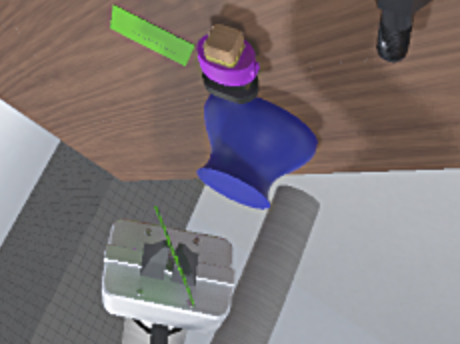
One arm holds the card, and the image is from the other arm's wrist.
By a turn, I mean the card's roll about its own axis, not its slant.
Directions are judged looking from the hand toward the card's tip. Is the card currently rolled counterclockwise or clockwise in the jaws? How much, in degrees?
31° clockwise

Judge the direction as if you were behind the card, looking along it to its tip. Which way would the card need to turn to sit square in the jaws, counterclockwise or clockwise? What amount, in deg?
31° counterclockwise

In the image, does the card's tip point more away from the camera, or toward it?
toward

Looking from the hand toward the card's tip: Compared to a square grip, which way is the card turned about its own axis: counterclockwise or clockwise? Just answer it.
clockwise
